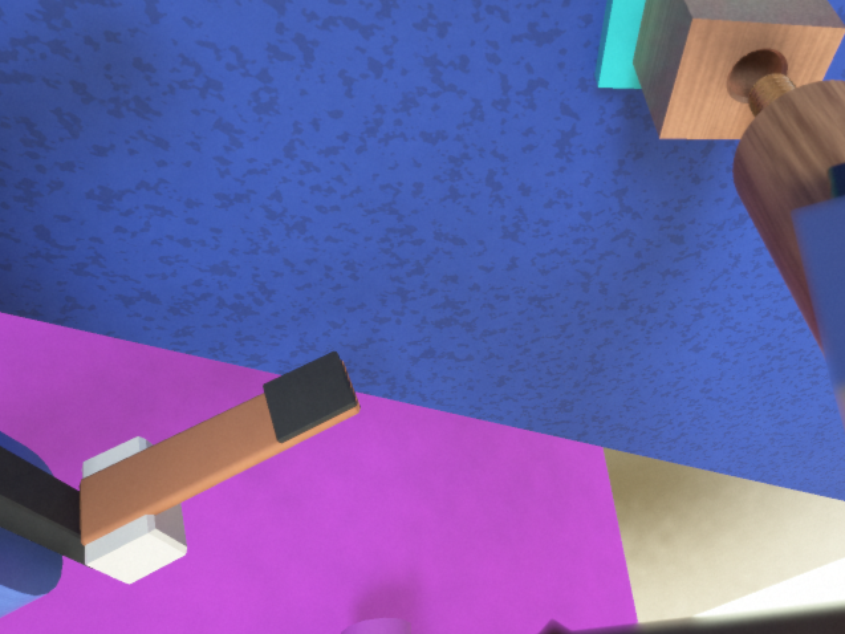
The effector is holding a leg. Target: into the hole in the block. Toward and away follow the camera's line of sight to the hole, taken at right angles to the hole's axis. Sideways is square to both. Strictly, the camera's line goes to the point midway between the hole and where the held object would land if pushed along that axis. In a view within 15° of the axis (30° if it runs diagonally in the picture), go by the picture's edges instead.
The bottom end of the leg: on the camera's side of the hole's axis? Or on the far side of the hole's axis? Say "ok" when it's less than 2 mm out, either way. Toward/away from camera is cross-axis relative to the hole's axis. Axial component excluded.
Far side
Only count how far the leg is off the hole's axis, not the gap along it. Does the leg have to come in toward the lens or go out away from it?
in
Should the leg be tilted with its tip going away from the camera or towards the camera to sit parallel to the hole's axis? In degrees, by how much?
Towards, 11°
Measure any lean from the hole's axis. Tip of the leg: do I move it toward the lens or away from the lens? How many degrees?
Toward the lens, 11°
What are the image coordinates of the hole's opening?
(757, 76)
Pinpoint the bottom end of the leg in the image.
(770, 95)
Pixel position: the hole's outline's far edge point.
(766, 94)
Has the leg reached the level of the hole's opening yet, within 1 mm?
Yes
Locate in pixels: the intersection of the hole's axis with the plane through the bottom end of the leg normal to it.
(758, 80)
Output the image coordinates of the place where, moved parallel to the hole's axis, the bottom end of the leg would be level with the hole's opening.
(769, 92)
